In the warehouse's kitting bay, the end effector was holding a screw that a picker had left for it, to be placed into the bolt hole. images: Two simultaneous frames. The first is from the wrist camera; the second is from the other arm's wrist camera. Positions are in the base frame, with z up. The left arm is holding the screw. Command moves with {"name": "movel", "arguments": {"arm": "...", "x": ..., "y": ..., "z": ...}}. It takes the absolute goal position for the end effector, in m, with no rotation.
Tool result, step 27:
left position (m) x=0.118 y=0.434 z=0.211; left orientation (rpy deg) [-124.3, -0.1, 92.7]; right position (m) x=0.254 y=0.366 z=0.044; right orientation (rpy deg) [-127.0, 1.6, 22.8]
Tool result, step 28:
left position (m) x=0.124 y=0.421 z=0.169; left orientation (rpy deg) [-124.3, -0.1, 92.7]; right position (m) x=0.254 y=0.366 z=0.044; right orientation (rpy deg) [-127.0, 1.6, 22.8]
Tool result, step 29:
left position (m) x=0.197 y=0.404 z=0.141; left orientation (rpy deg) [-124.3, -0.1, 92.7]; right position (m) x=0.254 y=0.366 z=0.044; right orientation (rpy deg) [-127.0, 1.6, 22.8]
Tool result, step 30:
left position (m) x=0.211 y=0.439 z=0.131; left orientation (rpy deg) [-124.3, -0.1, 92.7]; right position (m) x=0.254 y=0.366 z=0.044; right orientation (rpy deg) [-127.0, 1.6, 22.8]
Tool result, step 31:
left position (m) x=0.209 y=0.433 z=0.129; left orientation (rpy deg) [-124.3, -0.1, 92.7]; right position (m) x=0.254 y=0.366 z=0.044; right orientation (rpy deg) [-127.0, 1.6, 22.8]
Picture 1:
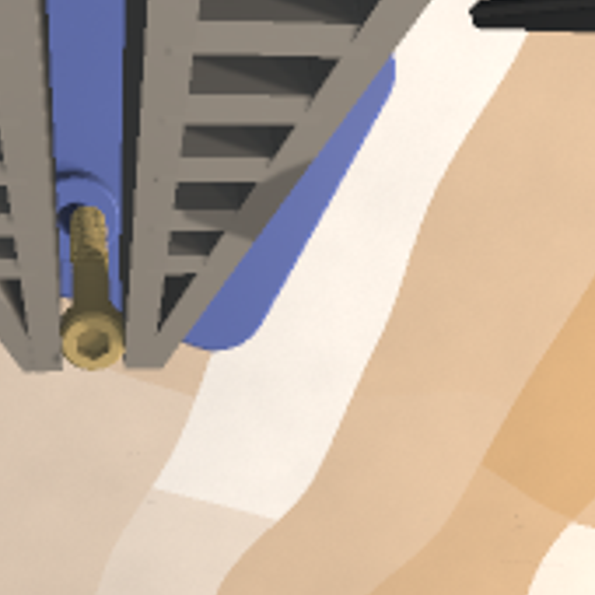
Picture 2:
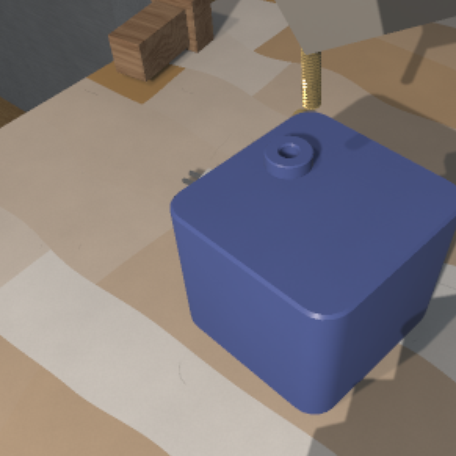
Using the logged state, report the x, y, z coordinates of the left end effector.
x=0.209 y=0.433 z=0.129

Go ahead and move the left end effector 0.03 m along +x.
{"name": "movel", "arguments": {"arm": "left", "x": 0.239, "y": 0.433, "z": 0.129}}
